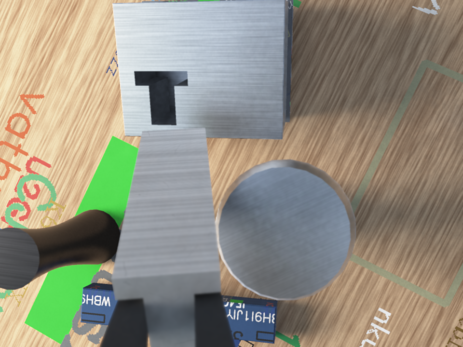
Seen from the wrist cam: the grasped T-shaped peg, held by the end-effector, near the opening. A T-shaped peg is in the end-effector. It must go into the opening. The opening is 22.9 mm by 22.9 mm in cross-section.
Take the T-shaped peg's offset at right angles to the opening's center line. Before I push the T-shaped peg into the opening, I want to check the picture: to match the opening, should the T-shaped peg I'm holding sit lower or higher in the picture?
higher

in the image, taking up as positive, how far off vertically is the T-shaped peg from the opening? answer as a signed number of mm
-16.8 mm

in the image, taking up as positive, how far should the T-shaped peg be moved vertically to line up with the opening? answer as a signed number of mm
+16.8 mm

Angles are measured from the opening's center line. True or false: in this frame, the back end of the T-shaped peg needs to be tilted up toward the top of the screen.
True

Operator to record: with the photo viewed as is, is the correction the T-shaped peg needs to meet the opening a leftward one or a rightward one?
Leftward

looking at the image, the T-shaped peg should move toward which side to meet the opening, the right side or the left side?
the left side

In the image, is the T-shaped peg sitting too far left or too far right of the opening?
Right

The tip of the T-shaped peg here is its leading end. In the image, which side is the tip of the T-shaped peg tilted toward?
Left
